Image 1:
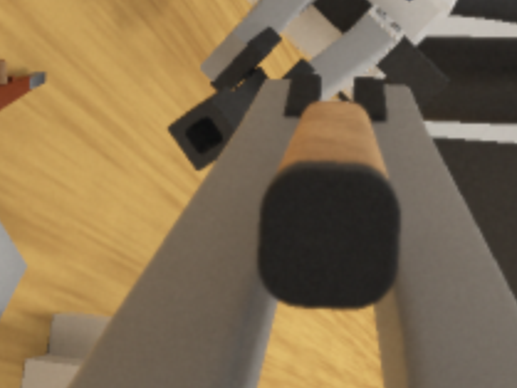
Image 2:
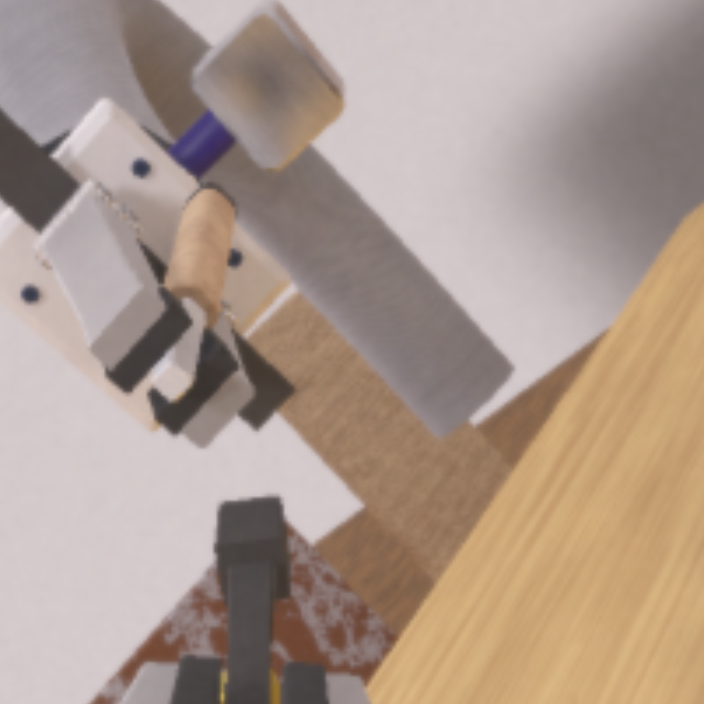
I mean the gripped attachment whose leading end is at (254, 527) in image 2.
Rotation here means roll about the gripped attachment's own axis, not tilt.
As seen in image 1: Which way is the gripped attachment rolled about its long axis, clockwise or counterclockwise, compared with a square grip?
clockwise
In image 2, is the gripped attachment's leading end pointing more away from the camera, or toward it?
away
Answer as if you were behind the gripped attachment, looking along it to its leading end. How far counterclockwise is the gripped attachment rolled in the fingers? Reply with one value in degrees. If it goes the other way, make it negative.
12
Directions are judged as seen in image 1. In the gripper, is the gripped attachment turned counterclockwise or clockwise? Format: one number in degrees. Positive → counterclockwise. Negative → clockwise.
-12
